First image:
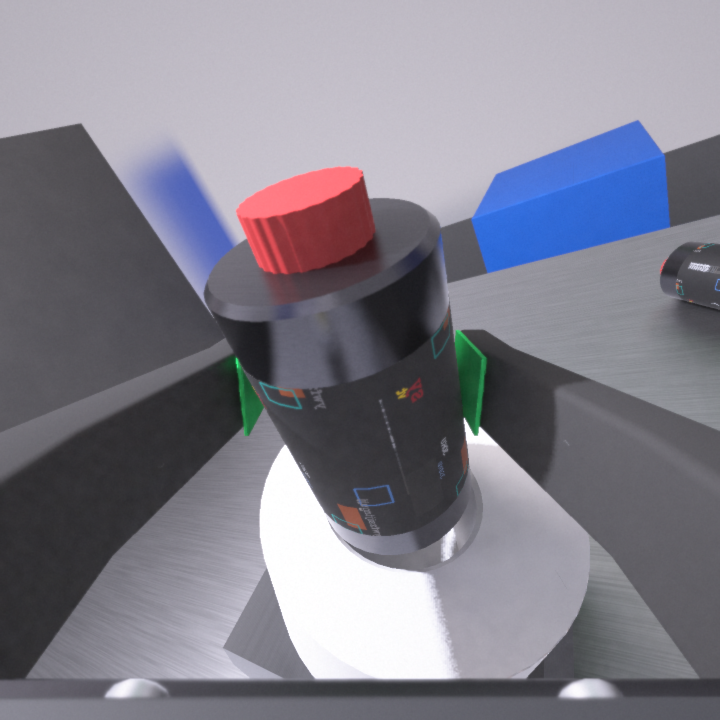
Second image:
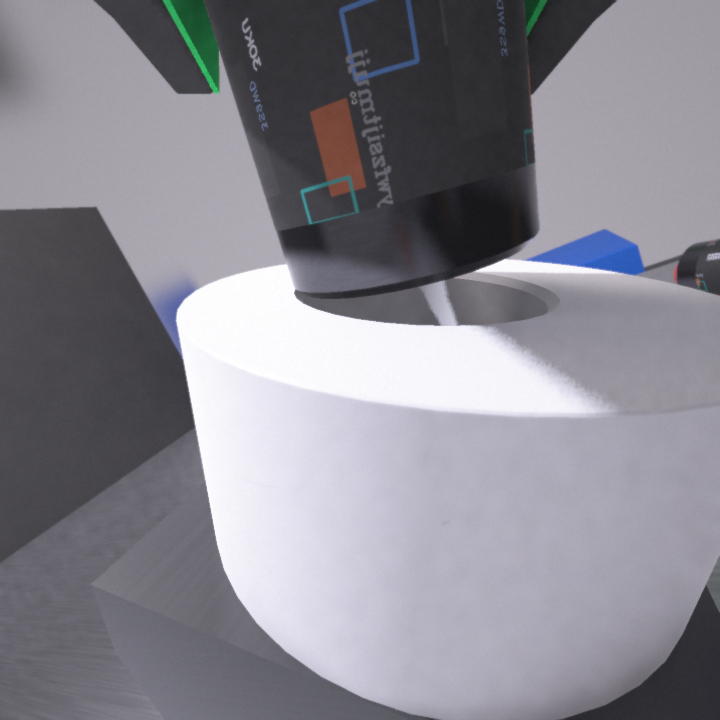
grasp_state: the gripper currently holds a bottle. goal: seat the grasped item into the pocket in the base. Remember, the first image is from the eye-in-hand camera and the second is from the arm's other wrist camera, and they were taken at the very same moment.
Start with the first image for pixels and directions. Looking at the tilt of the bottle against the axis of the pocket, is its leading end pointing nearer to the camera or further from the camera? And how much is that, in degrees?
2° further

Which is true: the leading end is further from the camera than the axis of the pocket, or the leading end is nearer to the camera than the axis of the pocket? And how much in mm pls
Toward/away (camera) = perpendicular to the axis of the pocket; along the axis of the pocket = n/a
1 mm nearer

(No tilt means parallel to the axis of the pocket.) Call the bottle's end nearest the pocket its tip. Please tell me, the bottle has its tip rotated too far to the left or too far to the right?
Too far to the right.

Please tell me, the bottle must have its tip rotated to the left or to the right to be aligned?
To the left.

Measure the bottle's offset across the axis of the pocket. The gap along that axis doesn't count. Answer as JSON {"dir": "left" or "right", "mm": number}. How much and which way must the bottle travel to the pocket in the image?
{"dir": "right", "mm": 3}

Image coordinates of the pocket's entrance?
[402, 491]

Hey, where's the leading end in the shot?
[395, 483]

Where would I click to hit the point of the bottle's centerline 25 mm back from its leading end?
[381, 441]

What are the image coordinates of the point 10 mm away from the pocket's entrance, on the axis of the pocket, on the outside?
[403, 476]

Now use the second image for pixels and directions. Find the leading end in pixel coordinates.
[410, 262]

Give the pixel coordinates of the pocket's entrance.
[421, 288]

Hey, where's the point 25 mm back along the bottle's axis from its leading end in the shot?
[388, 146]

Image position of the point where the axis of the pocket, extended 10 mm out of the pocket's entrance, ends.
[423, 246]

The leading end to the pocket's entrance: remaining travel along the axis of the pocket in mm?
6 mm

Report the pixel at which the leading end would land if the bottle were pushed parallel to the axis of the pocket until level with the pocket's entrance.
[409, 289]

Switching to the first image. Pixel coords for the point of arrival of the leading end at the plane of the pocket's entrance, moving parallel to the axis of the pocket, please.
[394, 492]
